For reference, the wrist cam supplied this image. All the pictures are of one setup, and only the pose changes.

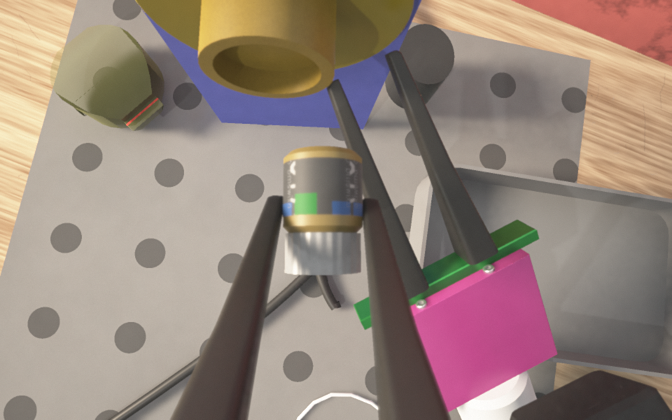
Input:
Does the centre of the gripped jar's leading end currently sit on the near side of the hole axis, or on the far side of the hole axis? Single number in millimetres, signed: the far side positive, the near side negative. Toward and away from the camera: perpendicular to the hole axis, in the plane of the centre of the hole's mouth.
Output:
-2.2
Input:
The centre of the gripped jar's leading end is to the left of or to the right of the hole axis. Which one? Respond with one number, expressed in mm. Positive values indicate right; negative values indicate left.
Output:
+18.8
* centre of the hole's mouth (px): (268, 72)
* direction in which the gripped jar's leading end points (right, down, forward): [0.00, -1.00, 0.09]

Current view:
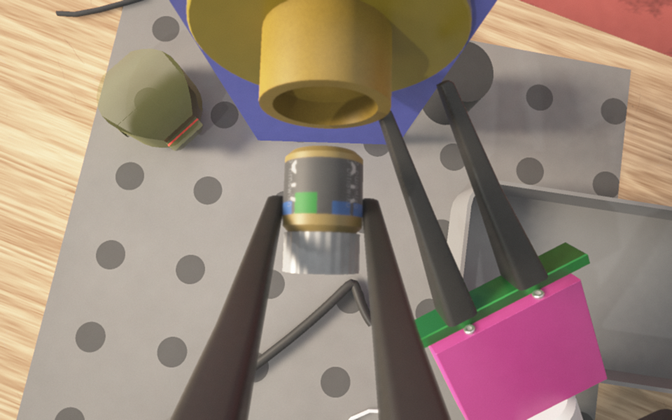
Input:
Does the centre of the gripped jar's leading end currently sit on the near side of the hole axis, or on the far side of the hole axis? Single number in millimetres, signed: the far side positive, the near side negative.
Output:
-3.1
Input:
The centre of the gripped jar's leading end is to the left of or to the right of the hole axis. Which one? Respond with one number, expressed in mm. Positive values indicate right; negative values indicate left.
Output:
+0.2
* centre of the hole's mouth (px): (325, 108)
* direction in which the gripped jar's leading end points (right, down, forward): [0.03, -0.99, 0.10]

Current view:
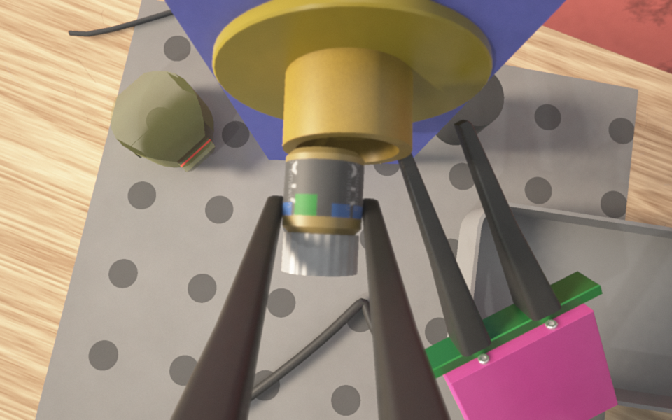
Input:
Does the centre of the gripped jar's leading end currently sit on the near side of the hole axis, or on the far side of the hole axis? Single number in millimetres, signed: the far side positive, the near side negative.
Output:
-7.9
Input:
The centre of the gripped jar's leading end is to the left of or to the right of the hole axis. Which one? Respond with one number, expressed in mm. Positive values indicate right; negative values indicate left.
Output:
-7.0
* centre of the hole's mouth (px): (347, 151)
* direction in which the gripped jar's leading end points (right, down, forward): [0.05, -1.00, 0.05]

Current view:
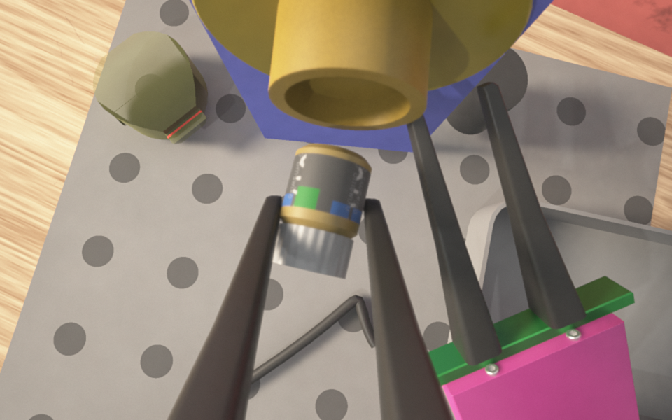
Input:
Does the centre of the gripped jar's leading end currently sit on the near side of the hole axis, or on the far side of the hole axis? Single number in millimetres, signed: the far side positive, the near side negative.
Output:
+17.8
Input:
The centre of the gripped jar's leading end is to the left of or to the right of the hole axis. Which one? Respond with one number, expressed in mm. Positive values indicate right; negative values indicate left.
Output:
-2.0
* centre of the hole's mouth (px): (346, 105)
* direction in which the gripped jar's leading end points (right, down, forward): [0.23, -0.96, 0.15]

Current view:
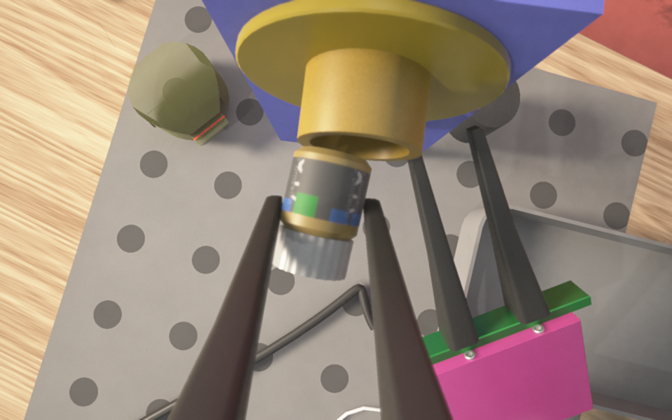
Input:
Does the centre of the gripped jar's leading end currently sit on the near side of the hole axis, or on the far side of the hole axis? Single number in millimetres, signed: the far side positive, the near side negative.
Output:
-12.9
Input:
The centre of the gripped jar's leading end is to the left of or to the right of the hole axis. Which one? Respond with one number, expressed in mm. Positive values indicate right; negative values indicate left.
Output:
-7.8
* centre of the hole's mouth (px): (358, 148)
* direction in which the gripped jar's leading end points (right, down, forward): [0.22, -0.98, -0.02]

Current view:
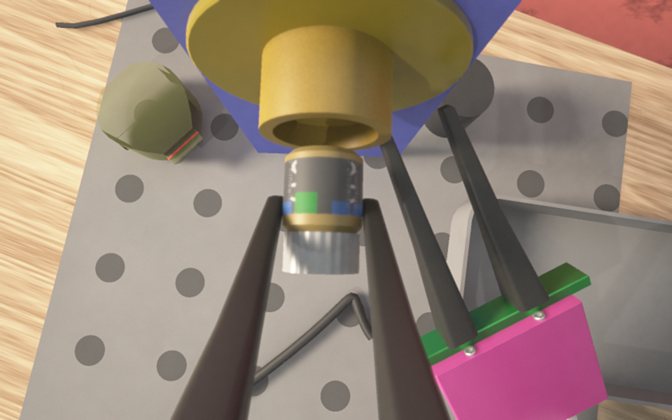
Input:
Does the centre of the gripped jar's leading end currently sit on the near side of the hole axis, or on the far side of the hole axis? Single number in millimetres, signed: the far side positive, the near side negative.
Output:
-3.4
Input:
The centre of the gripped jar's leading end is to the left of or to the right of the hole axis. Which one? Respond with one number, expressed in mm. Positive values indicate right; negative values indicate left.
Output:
-0.1
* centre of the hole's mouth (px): (325, 135)
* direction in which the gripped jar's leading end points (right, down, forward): [0.03, -0.99, 0.10]

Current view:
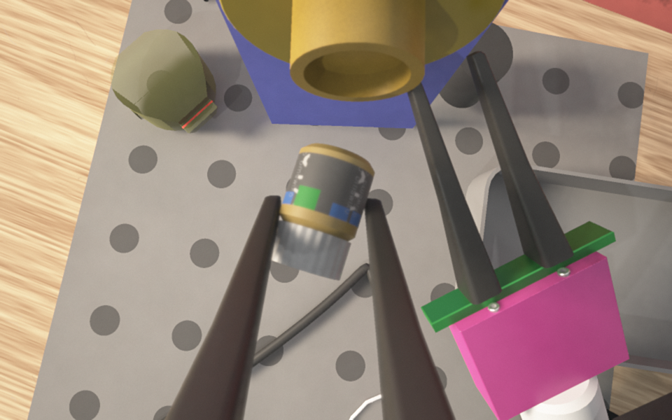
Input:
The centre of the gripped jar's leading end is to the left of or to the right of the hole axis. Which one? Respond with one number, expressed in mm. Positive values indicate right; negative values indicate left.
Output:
-5.0
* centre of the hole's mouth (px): (356, 77)
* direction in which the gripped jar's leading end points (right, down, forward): [0.30, -0.95, 0.12]

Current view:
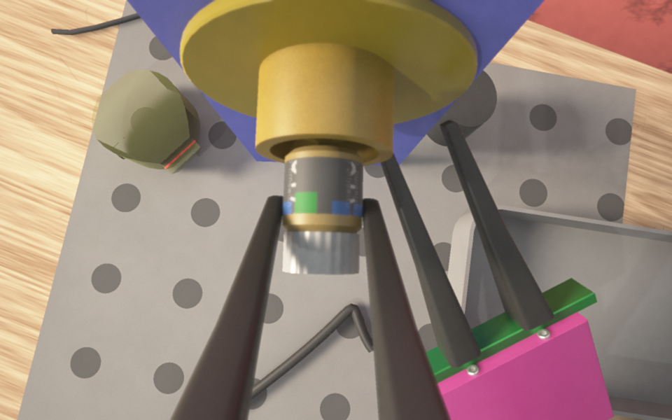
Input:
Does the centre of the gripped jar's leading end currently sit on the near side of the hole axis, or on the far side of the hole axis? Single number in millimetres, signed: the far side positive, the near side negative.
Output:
0.0
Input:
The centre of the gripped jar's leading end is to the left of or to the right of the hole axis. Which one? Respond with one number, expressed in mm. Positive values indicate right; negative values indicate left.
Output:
0.0
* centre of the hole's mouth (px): (324, 153)
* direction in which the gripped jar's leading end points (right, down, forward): [0.03, -0.99, 0.10]
